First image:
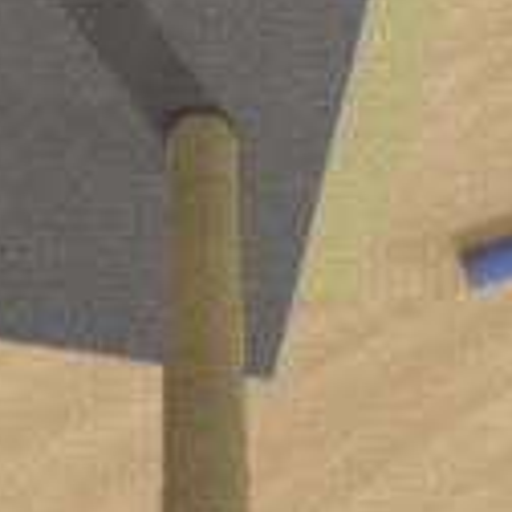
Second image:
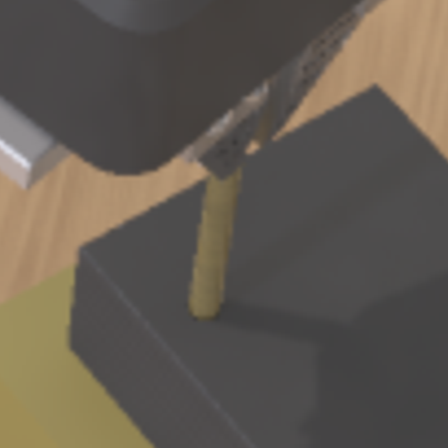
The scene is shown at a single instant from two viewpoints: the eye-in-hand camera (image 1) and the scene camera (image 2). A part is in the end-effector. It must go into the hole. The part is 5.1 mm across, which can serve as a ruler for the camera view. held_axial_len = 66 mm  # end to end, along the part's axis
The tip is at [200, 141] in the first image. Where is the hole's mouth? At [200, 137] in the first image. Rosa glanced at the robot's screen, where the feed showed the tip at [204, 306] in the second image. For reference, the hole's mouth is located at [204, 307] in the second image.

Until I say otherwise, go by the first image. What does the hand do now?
It's lined up and straight, so push it straight in.
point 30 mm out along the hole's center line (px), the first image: [204, 430]
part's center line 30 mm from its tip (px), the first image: [204, 437]
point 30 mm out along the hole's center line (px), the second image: [221, 199]
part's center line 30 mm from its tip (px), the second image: [221, 197]
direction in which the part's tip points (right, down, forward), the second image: [-0.11, 0.61, 0.79]
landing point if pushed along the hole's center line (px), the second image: [204, 307]
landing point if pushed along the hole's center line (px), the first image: [200, 137]
